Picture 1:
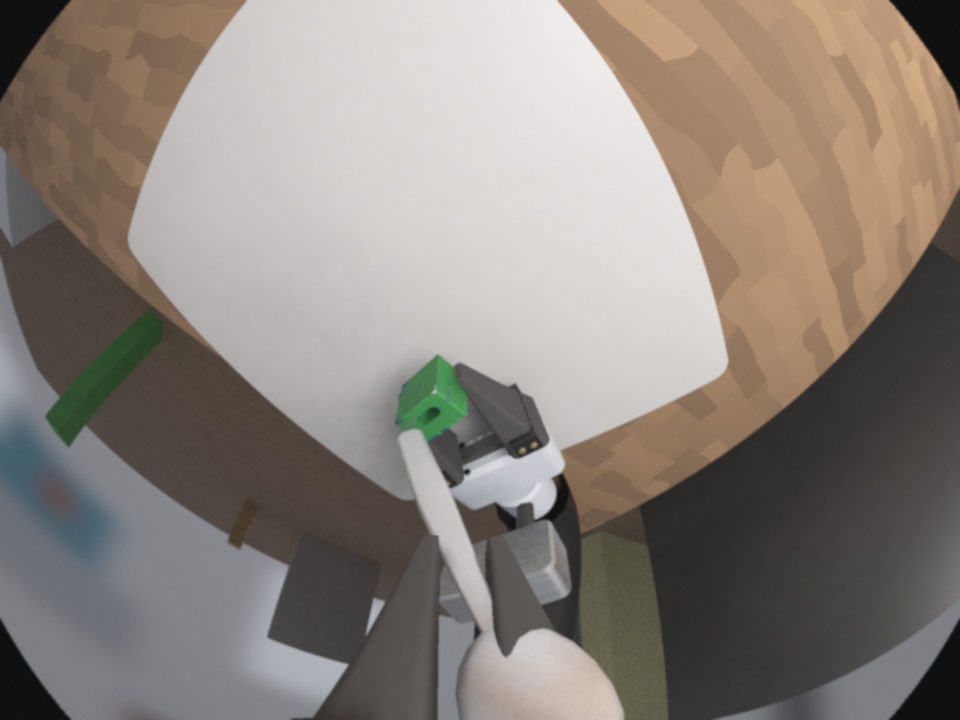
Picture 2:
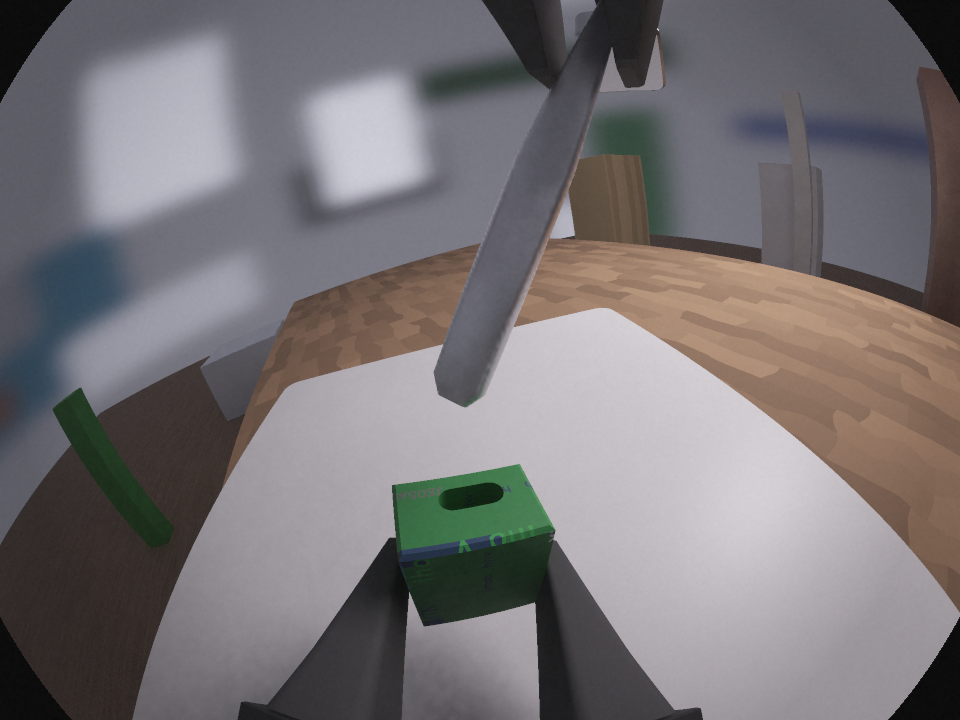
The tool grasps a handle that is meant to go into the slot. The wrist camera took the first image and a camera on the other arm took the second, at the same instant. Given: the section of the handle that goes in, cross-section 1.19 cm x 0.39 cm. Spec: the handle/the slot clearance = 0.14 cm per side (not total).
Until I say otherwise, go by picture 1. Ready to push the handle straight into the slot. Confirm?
Not yet. Tilt the handle's rear end 13° left and 19° to the far side, pivoting on its leading end. Twist it 32° counterclockwise, as seen from its rear end. Shift the handle 9 mm right and 5 mm to the far side. Then guide it straight in.
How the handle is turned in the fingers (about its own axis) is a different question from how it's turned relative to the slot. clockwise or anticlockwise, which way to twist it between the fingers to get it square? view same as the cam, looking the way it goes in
clockwise
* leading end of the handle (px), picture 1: [408, 432]
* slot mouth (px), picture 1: [428, 416]
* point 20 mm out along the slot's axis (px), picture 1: [426, 444]
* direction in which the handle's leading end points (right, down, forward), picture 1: [-0.35, -0.24, 0.91]
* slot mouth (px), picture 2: [471, 496]
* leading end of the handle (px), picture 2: [452, 399]
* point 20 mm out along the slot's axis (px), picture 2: [467, 422]
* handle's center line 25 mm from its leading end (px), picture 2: [496, 287]
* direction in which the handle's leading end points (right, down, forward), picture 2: [-0.35, 0.89, 0.29]
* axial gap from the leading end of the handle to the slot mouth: 19 mm
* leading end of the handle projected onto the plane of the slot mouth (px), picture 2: [457, 467]
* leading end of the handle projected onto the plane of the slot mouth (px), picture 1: [412, 406]
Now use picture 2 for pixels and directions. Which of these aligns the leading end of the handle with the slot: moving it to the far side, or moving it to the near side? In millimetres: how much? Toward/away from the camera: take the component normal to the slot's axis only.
near side, 10 mm
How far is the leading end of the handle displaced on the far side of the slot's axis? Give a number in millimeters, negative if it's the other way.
10
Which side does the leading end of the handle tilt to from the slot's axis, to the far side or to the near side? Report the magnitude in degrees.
near side, 4°
